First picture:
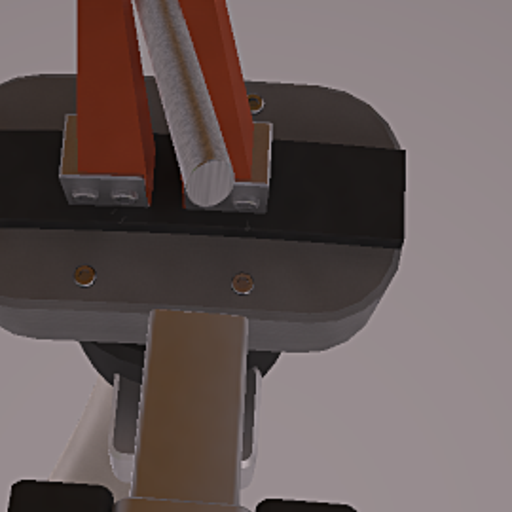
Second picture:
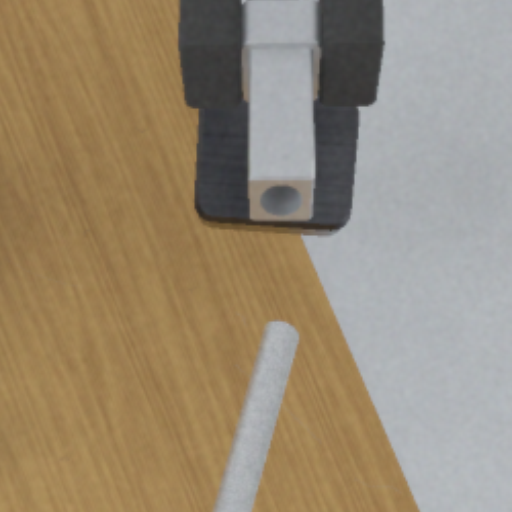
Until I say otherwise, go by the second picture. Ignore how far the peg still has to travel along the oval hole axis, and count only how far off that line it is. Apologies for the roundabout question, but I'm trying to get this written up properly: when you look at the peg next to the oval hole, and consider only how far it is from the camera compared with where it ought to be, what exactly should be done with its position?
Move it closer to the camera

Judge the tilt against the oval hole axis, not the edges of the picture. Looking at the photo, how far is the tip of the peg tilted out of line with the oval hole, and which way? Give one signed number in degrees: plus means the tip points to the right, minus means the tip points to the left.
14.6°

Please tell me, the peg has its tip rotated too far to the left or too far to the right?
Too far to the right.
